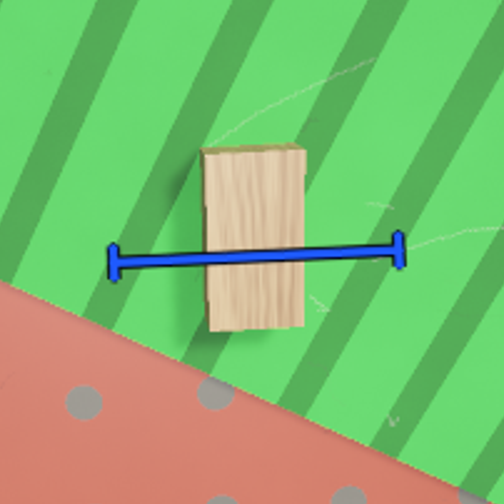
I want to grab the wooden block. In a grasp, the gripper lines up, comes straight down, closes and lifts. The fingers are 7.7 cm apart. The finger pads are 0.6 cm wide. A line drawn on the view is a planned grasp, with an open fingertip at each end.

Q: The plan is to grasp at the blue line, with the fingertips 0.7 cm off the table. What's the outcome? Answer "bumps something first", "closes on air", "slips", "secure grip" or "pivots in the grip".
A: secure grip
